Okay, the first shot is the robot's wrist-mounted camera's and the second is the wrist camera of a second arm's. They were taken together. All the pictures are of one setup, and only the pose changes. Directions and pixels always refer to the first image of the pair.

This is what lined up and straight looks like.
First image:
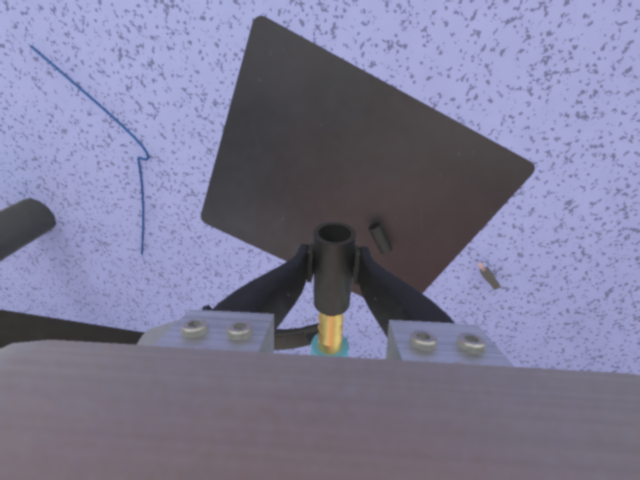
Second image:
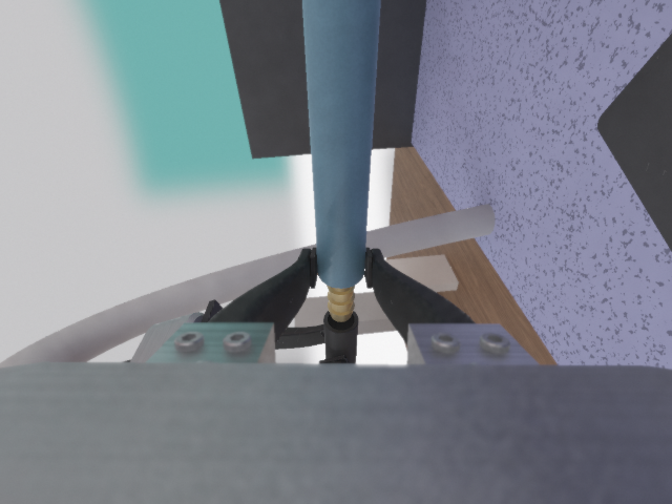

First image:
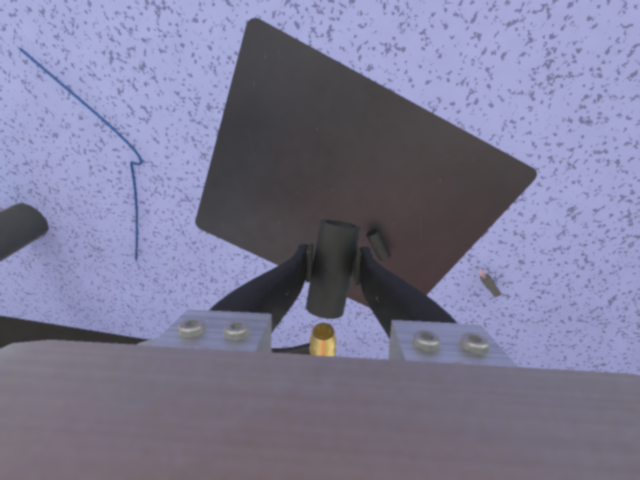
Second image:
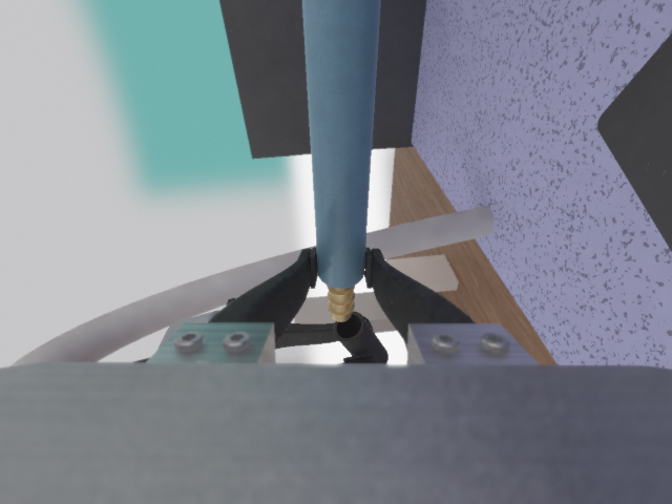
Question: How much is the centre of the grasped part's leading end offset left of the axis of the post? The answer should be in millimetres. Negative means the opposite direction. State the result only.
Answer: -0.3
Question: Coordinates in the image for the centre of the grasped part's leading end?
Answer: (324,310)
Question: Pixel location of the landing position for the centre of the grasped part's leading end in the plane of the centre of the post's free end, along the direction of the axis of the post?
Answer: (324,324)

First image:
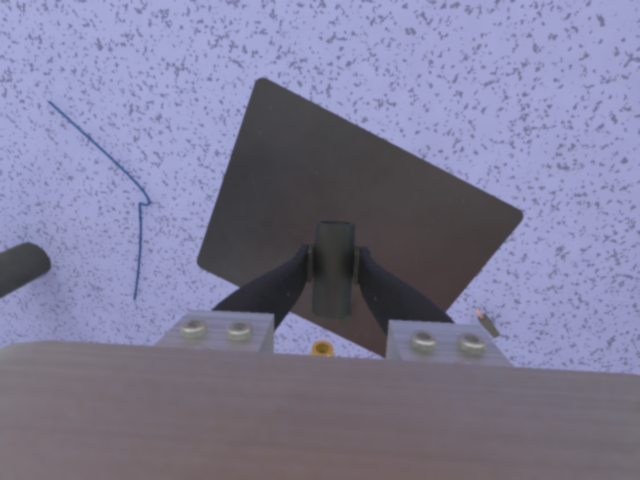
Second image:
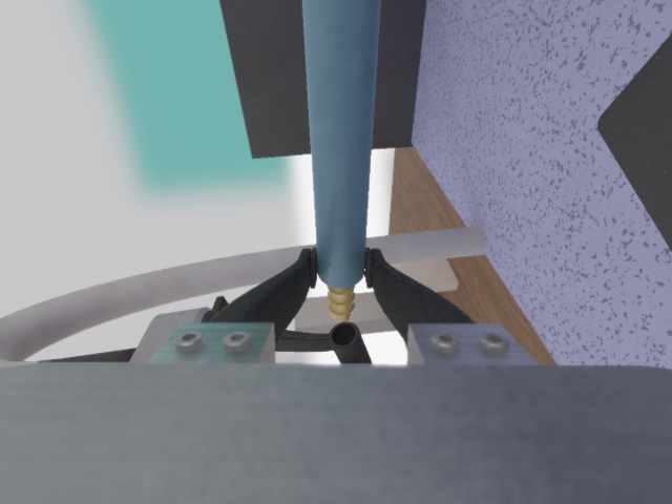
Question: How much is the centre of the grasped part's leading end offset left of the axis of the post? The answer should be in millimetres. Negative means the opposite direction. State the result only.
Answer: -3.2
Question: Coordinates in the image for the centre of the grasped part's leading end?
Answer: (331,311)
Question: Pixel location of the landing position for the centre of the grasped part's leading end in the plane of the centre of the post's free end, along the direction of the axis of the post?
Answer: (329,346)

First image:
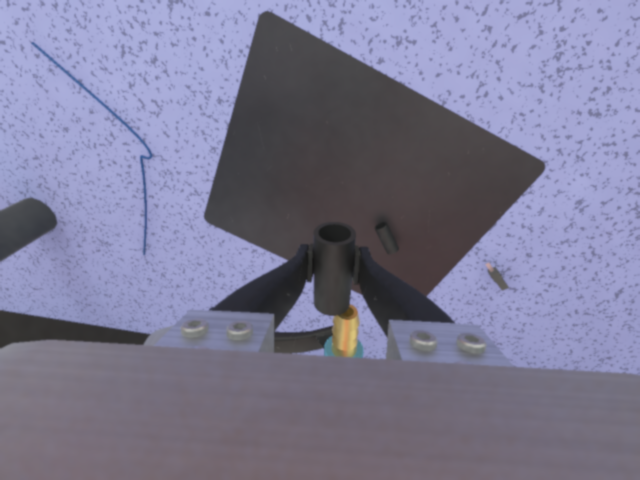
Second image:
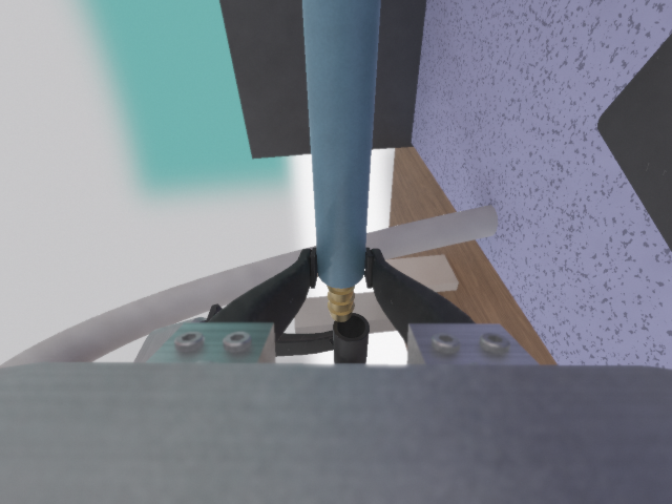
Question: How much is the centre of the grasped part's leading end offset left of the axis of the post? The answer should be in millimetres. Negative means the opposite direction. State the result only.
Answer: 7.3
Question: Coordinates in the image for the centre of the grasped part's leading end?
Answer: (331,302)
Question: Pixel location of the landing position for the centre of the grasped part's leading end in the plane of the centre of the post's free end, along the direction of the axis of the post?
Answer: (331,303)

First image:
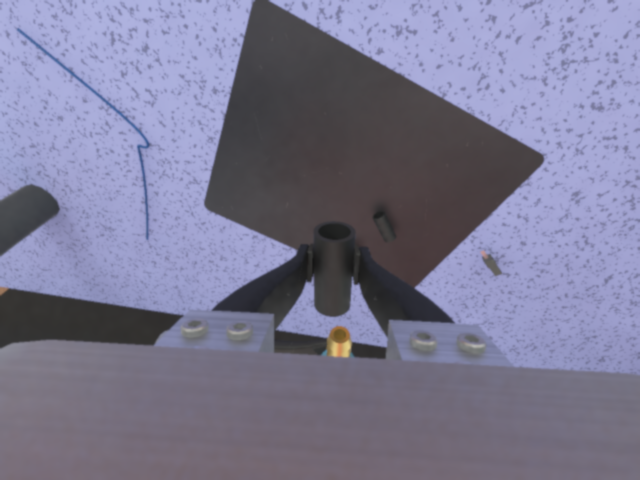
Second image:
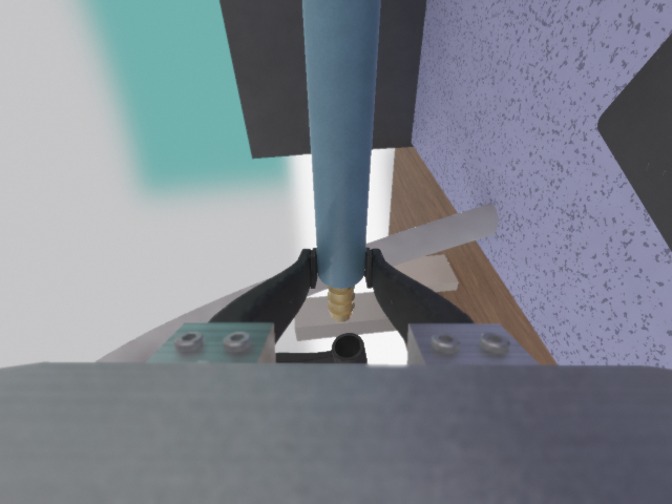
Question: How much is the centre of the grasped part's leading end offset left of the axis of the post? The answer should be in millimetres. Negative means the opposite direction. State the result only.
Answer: 4.5
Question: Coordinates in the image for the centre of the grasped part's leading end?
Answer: (332,304)
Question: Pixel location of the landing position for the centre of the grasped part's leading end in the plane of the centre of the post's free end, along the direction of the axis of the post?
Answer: (331,328)
